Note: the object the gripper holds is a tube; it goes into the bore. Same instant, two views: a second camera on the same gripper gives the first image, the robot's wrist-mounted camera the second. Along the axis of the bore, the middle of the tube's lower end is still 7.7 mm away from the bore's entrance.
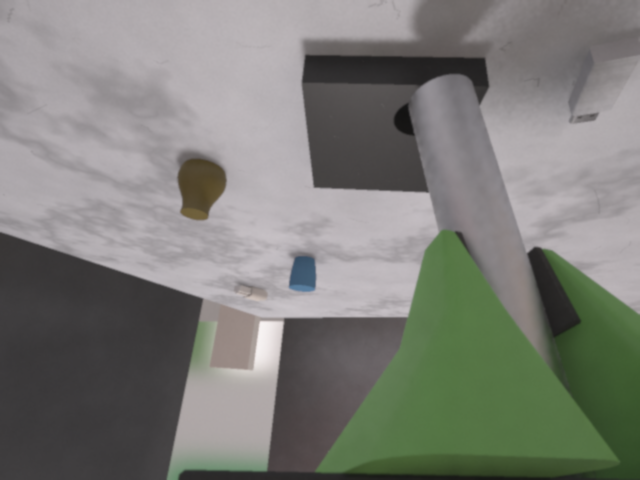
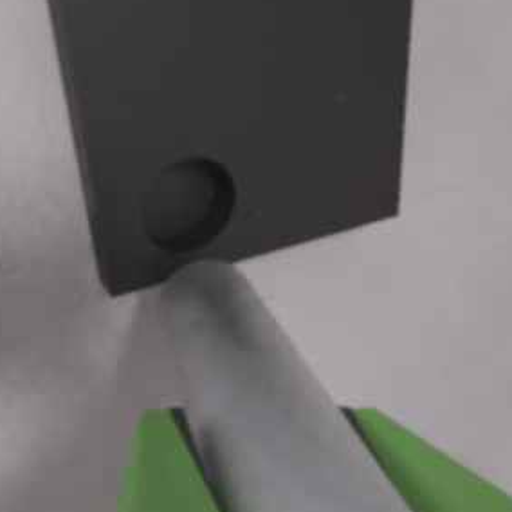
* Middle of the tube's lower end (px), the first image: [439, 98]
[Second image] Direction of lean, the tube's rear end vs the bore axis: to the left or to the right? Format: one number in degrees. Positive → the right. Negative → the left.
-11
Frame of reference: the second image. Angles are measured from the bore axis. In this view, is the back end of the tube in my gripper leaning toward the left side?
Yes
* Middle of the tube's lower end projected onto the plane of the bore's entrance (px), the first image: [438, 77]
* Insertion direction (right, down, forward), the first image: [0.07, -0.92, 0.37]
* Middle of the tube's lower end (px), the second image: [203, 303]
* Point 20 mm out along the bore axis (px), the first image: [422, 168]
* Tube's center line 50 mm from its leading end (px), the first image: [487, 268]
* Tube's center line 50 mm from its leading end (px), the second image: [269, 444]
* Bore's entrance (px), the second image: [188, 206]
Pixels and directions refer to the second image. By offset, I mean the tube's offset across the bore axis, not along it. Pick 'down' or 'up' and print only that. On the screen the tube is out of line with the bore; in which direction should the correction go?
up
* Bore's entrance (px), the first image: [420, 118]
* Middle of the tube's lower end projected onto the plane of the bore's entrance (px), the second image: [189, 289]
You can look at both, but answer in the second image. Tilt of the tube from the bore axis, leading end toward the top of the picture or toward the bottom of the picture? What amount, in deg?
Down, 1°
